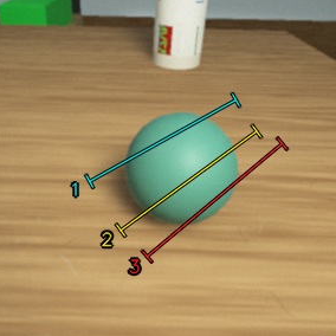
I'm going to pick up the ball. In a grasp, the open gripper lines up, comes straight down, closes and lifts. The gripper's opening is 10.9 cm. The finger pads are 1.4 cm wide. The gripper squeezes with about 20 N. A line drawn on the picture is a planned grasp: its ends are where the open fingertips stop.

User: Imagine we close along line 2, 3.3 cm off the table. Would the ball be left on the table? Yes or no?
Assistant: No
